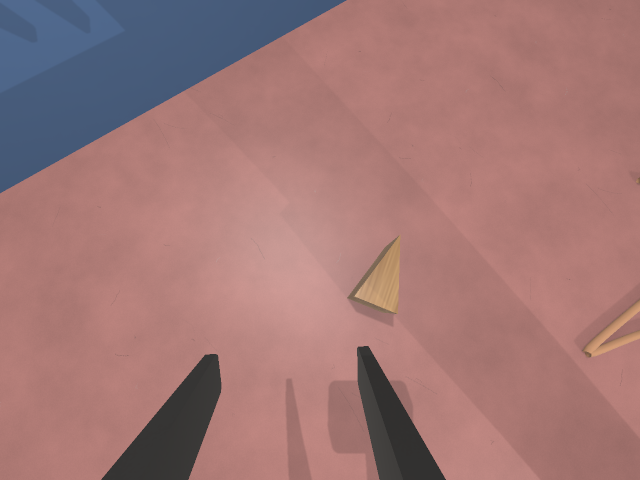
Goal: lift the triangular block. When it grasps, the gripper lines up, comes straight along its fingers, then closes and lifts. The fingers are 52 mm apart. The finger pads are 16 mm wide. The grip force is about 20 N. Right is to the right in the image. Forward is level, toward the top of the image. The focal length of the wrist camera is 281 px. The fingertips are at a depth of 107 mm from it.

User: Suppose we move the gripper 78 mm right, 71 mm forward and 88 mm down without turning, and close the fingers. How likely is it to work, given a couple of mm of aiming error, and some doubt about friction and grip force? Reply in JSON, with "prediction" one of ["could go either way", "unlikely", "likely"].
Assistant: {"prediction": "could go either way"}
